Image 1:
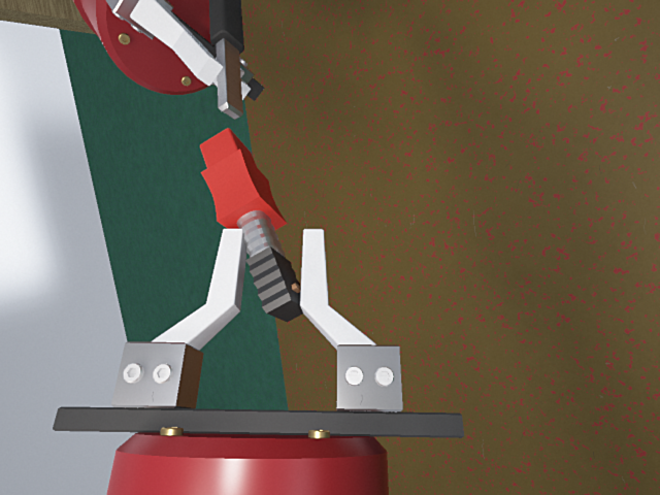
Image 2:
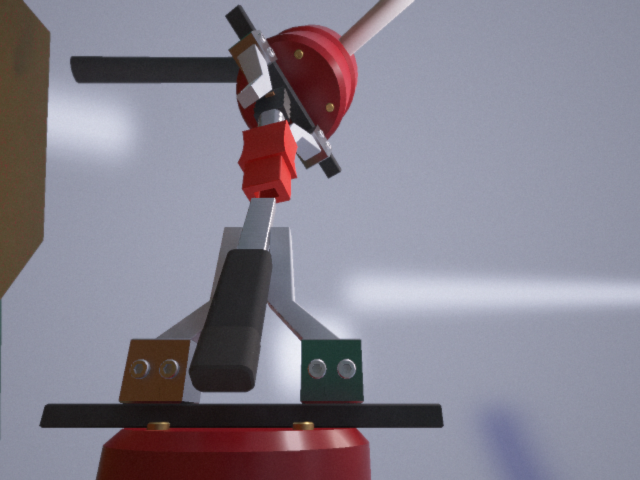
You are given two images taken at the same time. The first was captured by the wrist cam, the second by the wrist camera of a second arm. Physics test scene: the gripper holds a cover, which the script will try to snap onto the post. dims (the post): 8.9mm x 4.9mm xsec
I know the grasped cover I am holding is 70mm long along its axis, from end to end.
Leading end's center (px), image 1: (226, 149)
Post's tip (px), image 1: (231, 113)
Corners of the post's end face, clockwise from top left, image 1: (220, 110), (227, 106), (241, 116), (235, 120)
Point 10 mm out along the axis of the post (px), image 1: (232, 135)
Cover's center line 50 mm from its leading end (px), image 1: (267, 256)
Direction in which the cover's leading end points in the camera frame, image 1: [-0.39, -0.81, 0.45]
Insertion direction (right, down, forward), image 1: [-0.13, -0.93, 0.35]
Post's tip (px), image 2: (264, 201)
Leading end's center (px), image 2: (266, 194)
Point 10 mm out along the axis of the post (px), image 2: (267, 189)
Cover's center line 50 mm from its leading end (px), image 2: (271, 120)
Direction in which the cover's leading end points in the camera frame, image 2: [0.03, 0.80, -0.60]
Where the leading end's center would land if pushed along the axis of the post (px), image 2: (262, 211)
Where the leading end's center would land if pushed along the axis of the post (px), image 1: (225, 120)
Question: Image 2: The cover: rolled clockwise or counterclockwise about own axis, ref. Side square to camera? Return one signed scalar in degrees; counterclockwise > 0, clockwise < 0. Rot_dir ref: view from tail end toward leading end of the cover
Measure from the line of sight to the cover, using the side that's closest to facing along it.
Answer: -25
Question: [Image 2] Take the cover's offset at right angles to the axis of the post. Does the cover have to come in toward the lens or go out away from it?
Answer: in
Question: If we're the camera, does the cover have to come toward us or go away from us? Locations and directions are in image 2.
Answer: toward us
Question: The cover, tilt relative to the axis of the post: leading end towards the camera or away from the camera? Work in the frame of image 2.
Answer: Away
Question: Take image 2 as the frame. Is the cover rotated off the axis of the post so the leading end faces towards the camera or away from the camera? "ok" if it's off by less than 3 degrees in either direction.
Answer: Away
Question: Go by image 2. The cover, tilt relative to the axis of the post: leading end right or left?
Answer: Right
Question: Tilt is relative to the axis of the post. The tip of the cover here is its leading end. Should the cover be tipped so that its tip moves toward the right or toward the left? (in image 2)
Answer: Its tip should move toward the left.
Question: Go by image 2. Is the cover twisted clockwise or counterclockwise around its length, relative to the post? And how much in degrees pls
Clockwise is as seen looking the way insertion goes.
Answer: Clockwise, 16 degrees
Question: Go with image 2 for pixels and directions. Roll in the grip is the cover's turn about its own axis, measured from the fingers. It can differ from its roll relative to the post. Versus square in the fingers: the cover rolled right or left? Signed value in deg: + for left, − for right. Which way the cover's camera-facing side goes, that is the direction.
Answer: -19
